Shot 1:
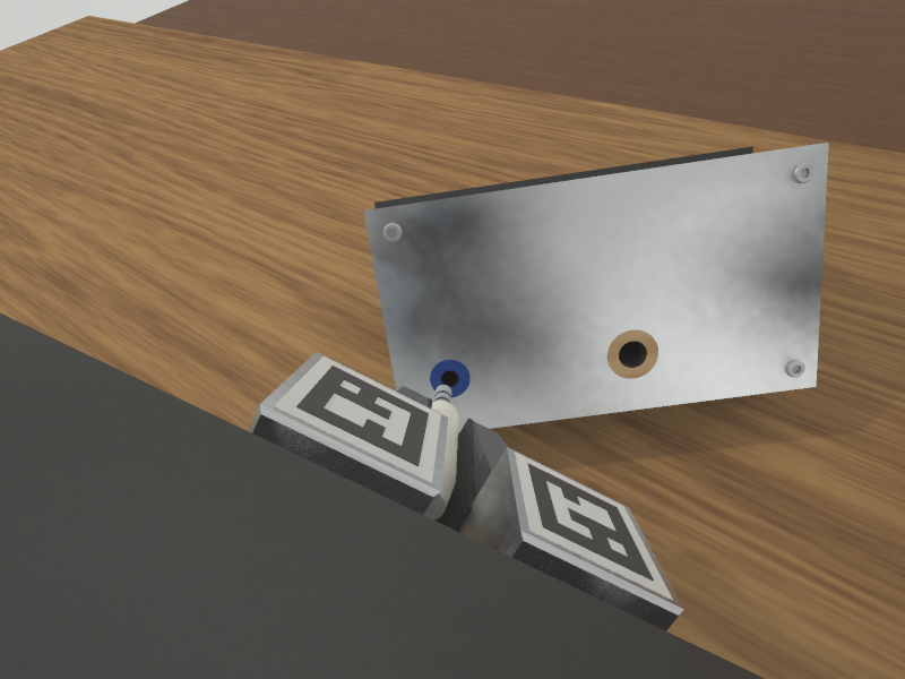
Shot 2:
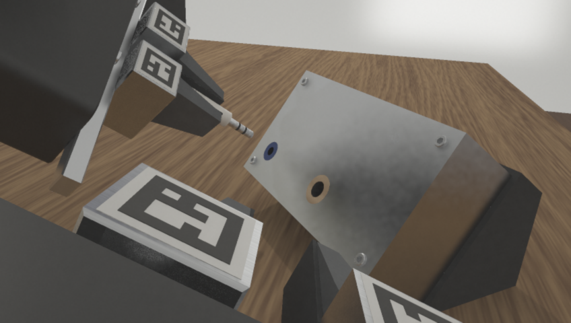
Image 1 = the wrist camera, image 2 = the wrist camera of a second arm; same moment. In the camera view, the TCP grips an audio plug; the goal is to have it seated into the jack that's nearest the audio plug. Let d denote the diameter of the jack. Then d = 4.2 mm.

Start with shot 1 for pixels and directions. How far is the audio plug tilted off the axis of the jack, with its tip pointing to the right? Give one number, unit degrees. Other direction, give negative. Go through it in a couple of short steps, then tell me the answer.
Tip at (443, 391)
10 mm back along its center line: (441, 409)
If it were straight, that would be at (442, 410)
The difference has a component of 1.4 px to the left
At about 5.18 px/mm, that's 1.4 / 5.18 = 0.3 mm
Its tail end leans asin(0.3 / 10) = 2° that way, so its tip points to the right
Answer: 2
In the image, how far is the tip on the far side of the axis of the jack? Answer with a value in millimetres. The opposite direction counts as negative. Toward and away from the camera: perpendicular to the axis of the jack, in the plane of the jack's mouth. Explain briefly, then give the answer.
Shot 1: tip at (443, 391), jack at (450, 378)
Shot 2: tip at (251, 135), jack at (270, 151)
Let g be the gap along the axis, d the offset away from shot 1's camera, and s the offset to the right in shot 1
s ≈ -1.3 mm
In shot 1 it looks 2.7 mm out along the axis: 0.34 g + 0.94 d + 0.02 s = 2.7
In shot 2 it looks 10.7 mm out along the axis: 0.85 g + 0.13 d - 0.51 s = 10.7
Solving: g = 12.0 mm, d = -1.5 mm
Answer: -1.5
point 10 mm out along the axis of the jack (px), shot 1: (449, 394)
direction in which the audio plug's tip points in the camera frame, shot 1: [0.03, -0.25, 0.97]
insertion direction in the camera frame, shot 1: [0.00, -0.26, 0.97]
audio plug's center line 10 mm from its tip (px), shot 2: (234, 124)
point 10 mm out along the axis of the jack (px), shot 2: (254, 141)
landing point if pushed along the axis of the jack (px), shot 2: (271, 147)
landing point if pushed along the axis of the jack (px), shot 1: (444, 373)
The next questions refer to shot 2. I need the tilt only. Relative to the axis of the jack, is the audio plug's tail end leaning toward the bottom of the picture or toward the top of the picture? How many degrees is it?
1° up
